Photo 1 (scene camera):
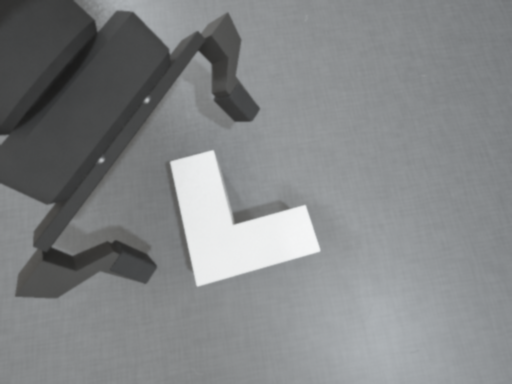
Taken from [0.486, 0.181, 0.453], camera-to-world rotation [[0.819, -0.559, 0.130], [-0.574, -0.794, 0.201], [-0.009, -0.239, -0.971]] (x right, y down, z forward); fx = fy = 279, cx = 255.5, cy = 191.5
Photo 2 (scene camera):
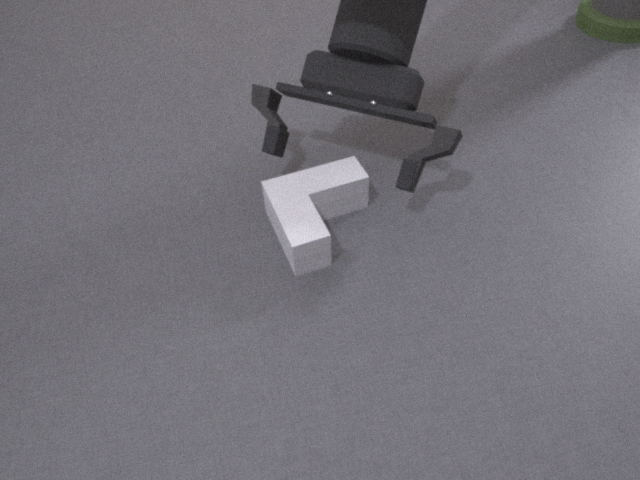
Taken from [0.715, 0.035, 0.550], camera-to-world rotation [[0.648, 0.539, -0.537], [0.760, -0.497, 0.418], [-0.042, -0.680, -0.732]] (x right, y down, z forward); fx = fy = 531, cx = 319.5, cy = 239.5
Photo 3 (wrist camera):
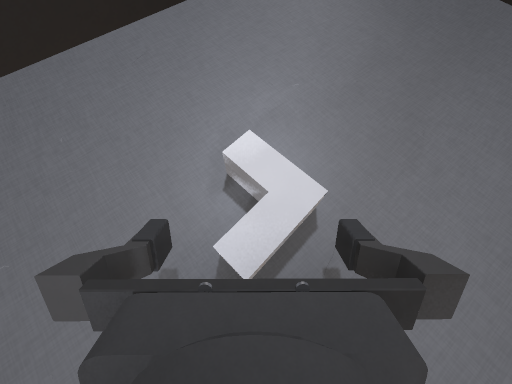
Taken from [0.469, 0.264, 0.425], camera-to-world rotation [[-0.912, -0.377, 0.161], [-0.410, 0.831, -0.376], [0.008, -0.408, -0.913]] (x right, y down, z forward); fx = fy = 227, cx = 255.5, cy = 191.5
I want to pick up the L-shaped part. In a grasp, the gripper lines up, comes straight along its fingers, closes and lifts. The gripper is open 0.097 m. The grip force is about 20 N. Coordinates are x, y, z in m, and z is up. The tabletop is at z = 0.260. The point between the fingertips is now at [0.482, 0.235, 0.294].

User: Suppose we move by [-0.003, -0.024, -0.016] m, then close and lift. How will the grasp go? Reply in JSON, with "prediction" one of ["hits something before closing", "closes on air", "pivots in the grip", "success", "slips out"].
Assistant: {"prediction": "success"}
